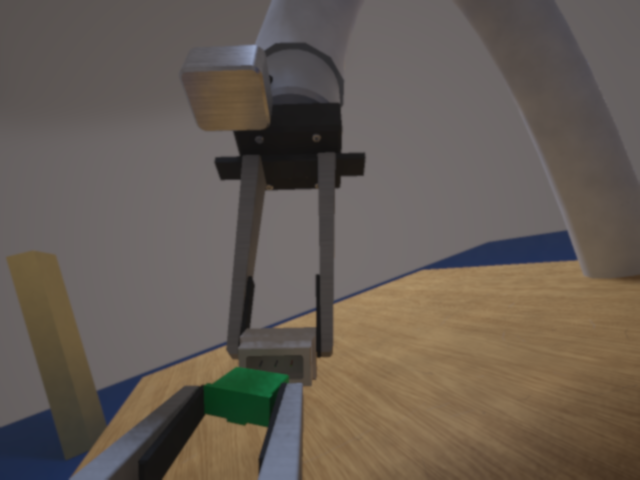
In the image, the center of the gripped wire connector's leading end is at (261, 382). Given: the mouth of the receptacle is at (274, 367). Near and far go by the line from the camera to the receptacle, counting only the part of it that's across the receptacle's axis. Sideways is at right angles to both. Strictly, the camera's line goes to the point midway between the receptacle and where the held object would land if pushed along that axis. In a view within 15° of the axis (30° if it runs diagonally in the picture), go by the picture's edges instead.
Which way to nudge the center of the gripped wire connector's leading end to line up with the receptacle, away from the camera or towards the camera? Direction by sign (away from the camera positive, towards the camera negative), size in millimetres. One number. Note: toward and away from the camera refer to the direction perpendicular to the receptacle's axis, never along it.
-2

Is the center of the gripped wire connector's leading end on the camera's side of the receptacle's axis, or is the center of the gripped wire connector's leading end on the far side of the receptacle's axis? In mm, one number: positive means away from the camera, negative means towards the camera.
2

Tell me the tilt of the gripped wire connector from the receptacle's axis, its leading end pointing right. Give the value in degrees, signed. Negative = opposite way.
15

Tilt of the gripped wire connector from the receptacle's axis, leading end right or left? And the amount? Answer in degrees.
Right, 15°

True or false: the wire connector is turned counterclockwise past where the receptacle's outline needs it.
False

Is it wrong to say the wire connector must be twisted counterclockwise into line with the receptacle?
No

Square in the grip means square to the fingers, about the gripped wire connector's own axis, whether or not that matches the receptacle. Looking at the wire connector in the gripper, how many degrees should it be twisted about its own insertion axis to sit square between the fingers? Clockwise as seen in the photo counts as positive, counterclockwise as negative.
-3°

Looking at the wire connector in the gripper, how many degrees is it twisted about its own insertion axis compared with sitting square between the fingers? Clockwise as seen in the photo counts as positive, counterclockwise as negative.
3°

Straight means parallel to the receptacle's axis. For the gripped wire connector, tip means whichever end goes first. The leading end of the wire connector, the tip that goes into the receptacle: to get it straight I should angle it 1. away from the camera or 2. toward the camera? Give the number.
1

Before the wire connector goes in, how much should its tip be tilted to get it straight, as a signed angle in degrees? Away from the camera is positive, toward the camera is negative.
+7°
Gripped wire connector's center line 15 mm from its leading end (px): (238, 402)
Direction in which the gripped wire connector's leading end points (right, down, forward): [0.30, -0.02, 0.96]
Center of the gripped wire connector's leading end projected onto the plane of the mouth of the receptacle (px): (266, 371)
